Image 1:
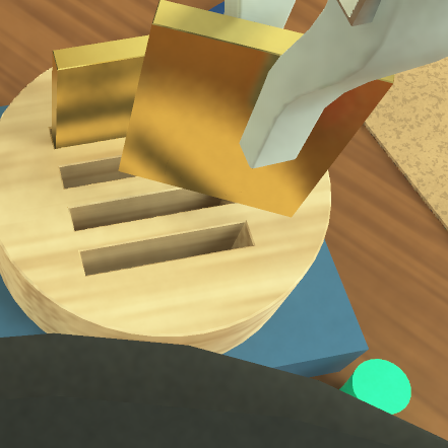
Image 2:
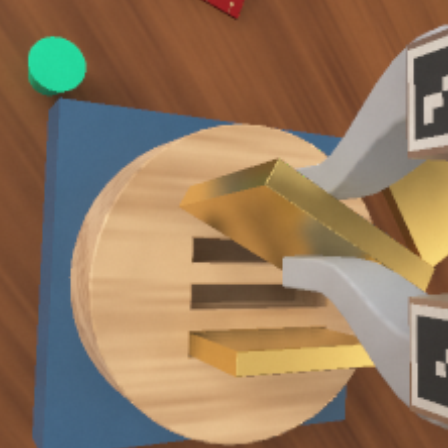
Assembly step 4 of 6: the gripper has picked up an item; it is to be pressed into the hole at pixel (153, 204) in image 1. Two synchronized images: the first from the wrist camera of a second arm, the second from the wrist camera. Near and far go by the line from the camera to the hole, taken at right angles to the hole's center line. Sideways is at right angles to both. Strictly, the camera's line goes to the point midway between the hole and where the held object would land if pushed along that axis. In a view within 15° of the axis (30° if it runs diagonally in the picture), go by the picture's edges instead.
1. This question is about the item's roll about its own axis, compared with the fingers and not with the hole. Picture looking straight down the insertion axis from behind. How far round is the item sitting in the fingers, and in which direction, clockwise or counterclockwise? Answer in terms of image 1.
31° clockwise
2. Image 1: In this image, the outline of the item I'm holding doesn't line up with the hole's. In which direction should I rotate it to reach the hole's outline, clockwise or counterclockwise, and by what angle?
Counterclockwise, 28°.
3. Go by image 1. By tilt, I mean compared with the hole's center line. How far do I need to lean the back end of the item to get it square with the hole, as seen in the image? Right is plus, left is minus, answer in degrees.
-2°
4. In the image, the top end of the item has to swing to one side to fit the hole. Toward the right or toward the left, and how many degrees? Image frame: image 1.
Toward the left, 2°
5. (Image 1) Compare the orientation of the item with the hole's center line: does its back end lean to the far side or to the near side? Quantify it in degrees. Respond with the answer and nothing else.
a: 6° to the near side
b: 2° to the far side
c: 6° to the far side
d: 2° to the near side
d
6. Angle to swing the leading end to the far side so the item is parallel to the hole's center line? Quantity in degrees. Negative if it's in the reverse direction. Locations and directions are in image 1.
-2
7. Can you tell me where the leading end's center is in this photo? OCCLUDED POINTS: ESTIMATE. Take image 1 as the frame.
(206, 184)
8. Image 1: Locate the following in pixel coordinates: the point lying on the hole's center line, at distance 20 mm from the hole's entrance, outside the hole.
(165, 162)
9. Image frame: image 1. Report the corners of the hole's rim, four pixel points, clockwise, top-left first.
(69, 207), (230, 179), (238, 201), (74, 230)
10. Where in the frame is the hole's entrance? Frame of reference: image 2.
(264, 252)
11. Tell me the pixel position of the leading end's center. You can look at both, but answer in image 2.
(251, 238)
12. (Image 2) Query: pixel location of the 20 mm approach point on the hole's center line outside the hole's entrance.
(297, 254)
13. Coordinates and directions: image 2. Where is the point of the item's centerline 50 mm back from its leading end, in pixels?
(350, 230)
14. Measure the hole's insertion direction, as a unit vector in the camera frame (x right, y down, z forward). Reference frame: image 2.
[-0.51, 0.01, 0.86]
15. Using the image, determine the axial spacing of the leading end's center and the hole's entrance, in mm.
12.8 mm
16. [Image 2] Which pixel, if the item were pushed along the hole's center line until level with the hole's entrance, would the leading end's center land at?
(232, 238)
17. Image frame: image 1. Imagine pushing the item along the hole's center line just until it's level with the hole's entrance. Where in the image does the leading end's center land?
(196, 209)
